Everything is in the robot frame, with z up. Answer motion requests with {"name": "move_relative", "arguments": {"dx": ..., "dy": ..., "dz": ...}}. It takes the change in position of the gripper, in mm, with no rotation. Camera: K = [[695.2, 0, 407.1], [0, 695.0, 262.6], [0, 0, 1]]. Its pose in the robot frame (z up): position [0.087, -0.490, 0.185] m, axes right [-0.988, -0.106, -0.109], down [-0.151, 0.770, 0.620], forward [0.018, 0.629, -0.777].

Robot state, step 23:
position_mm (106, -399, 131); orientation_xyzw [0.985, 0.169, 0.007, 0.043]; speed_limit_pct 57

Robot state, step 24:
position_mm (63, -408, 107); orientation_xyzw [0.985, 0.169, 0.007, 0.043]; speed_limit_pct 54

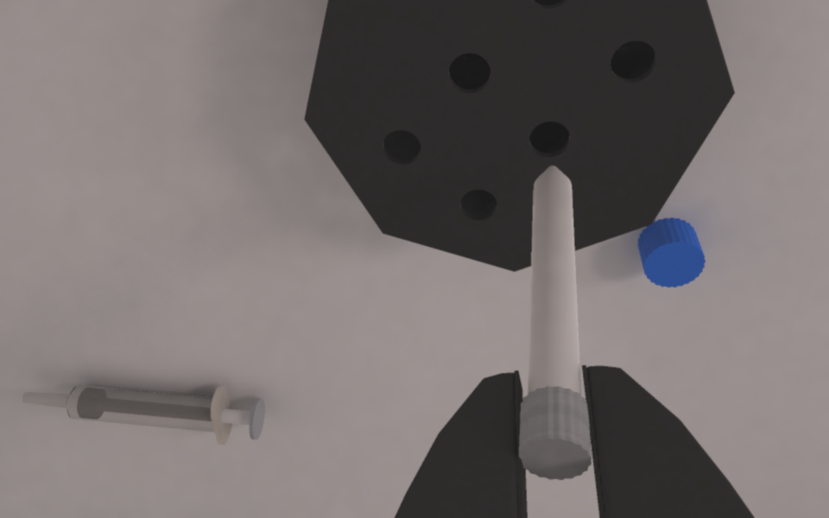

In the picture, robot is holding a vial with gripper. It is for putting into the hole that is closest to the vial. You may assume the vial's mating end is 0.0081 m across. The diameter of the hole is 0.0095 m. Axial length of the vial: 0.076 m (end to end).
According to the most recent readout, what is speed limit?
54%
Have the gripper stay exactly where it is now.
{"name": "move_relative", "arguments": {"dx": 0, "dy": 0, "dz": 0}}
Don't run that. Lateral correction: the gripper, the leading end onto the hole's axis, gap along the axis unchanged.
{"name": "move_relative", "arguments": {"dx": 0, "dy": -1, "dz": 0}}
